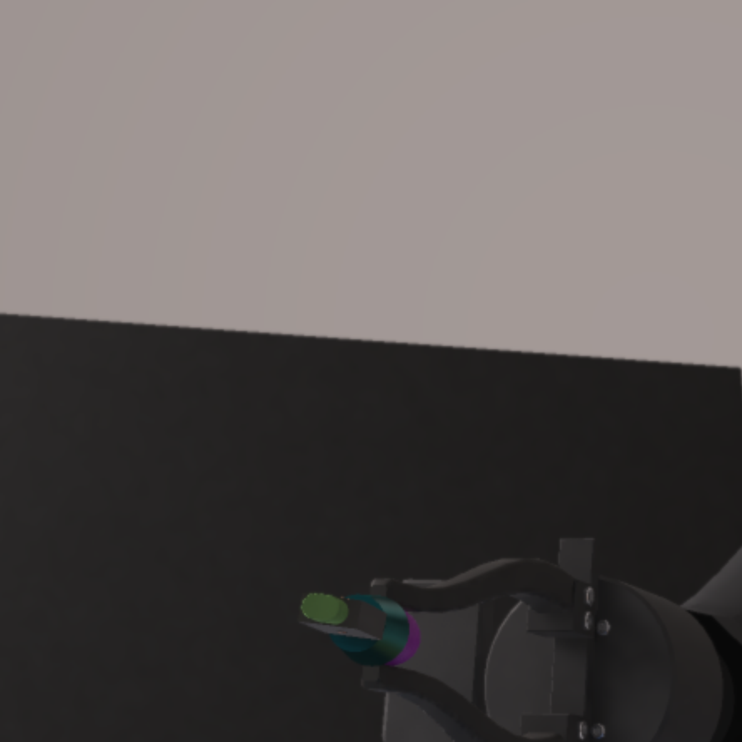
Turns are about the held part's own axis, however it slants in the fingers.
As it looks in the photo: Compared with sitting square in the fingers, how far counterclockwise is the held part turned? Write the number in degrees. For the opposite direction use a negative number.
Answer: -6

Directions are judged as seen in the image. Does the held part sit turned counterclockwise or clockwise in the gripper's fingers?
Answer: Clockwise

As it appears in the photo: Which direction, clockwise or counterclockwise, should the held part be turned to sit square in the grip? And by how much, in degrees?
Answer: Counterclockwise, 6°
